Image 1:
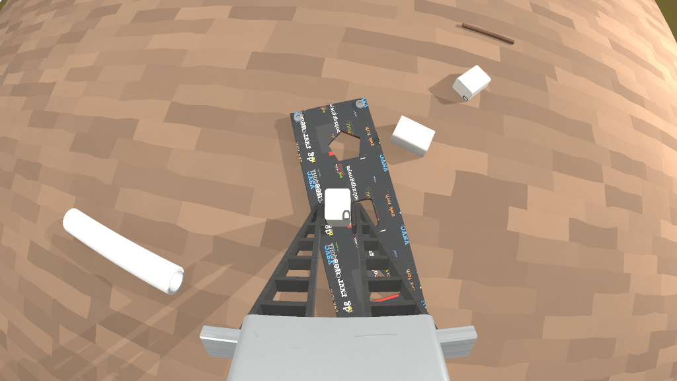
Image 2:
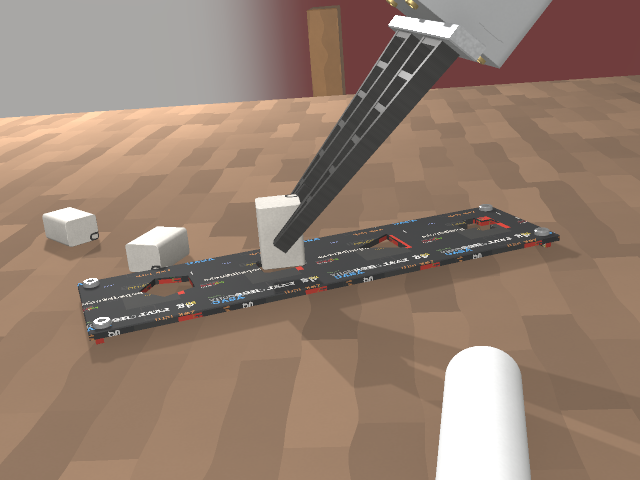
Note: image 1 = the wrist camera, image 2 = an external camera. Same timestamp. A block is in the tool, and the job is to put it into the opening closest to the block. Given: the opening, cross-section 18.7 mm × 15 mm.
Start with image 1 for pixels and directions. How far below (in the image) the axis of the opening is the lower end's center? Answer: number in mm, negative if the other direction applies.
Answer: 0.2

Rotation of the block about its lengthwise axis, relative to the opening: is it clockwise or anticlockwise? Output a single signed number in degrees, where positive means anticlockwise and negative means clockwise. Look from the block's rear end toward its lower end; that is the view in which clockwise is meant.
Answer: -13.8

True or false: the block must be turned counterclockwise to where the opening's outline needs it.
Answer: True
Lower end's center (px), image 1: [339, 212]
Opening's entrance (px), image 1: [364, 214]
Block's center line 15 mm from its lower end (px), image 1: [338, 208]
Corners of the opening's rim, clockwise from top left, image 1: [349, 203], [371, 197], [378, 225], [356, 231]
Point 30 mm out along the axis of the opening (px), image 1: [368, 204]
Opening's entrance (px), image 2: [281, 263]
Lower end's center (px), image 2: [282, 261]
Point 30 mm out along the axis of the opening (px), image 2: [274, 195]
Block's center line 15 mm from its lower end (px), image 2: [279, 226]
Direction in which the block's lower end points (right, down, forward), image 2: [0.07, 0.93, 0.37]
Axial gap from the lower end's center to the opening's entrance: 6.4 mm
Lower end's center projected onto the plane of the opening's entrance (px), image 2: [284, 275]
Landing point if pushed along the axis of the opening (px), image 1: [339, 214]

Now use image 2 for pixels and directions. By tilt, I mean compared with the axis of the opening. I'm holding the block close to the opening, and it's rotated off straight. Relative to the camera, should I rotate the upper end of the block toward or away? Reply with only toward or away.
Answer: away

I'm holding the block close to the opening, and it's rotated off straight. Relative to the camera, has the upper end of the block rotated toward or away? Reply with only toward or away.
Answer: toward
